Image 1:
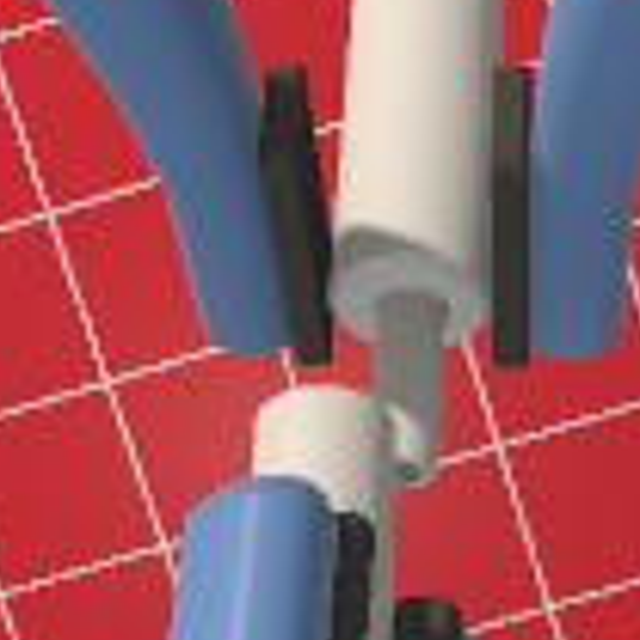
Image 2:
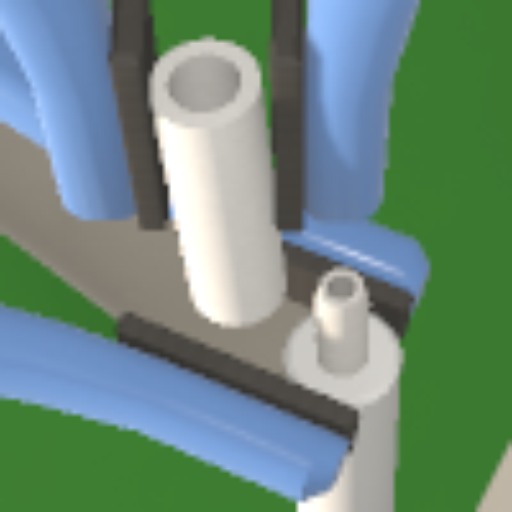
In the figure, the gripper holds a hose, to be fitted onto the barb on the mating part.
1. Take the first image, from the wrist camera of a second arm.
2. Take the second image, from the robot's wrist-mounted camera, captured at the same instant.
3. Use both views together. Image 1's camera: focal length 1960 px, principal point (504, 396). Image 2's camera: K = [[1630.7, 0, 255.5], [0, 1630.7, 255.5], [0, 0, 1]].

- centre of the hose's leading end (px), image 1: (326, 422)
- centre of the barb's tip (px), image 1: (402, 473)
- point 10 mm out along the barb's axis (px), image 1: (394, 622)
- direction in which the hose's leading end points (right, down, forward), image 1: [-0.01, -0.82, 0.58]
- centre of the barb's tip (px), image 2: (341, 287)
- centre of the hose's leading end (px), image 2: (238, 287)
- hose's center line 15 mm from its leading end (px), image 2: (221, 182)
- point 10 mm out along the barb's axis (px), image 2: (340, 225)
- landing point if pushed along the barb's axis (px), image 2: (239, 294)
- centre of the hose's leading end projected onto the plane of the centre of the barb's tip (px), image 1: (328, 405)
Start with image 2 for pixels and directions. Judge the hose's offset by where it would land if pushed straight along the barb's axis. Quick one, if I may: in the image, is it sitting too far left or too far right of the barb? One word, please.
left
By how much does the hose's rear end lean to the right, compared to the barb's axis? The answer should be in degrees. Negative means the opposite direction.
-1
